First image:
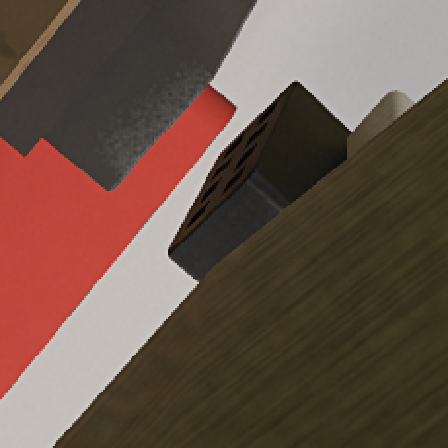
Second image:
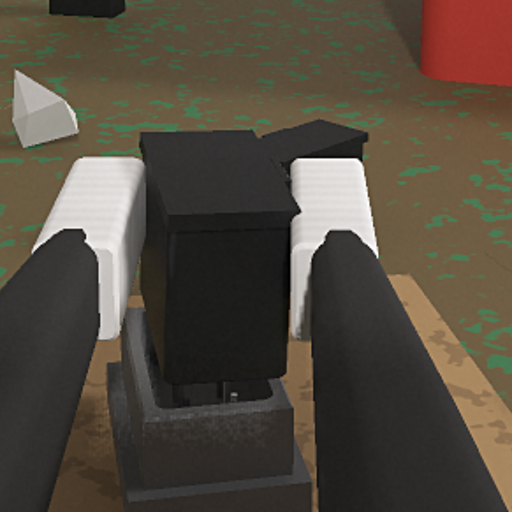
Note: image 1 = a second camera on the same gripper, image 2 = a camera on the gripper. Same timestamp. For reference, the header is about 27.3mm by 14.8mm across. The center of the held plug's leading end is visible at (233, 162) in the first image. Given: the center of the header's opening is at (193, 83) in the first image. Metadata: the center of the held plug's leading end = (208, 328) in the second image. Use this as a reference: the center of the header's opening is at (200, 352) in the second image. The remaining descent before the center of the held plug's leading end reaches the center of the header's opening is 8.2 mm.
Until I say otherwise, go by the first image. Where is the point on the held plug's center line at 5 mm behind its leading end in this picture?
(266, 192)
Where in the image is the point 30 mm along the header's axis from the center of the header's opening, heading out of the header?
(385, 247)
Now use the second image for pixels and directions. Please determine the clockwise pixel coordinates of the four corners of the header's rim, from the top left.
(134, 312), (237, 303), (275, 398), (156, 410)
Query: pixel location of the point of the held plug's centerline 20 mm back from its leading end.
(214, 176)
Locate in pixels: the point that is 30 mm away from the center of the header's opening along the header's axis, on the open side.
(199, 136)
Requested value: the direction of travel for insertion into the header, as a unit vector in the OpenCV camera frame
[-0.01, 0.98, 0.20]
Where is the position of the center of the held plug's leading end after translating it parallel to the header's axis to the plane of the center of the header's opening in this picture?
(208, 389)
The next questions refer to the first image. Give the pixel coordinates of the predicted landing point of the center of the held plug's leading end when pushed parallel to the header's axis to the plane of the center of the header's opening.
(176, 113)
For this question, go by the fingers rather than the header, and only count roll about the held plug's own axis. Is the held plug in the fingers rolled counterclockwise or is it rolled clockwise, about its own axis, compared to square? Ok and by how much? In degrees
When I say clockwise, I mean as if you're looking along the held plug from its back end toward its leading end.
counterclockwise, 12°
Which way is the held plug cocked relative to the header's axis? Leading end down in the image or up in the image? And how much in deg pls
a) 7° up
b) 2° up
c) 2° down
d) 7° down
b
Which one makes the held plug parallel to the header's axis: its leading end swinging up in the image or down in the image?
down
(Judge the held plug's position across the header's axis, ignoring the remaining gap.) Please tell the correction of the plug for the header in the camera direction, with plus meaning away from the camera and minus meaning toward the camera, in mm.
+9.0 mm
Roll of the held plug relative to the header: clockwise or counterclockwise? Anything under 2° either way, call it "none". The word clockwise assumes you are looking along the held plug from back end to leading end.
none
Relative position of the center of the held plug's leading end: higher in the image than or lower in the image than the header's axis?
lower
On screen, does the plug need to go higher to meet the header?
Yes
